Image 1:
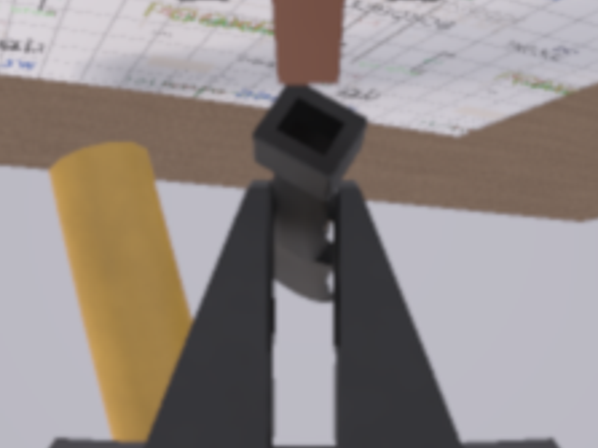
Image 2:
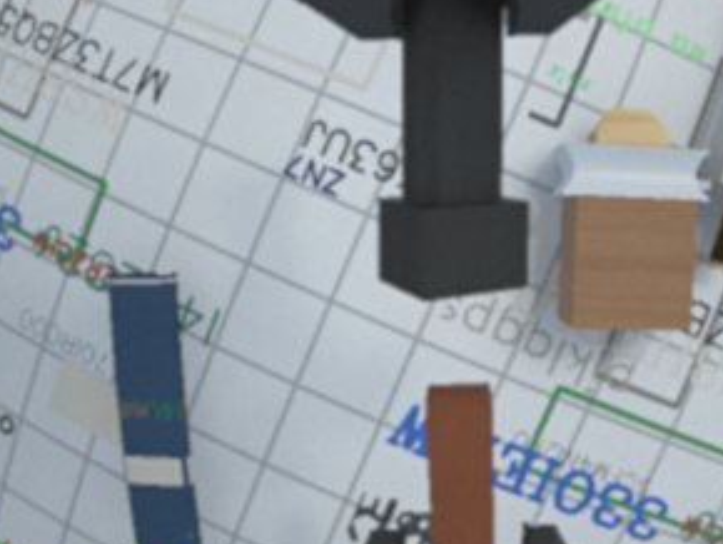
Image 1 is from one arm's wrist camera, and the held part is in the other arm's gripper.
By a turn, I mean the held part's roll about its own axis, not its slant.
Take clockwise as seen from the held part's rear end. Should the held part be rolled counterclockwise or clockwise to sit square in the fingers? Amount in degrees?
31° clockwise
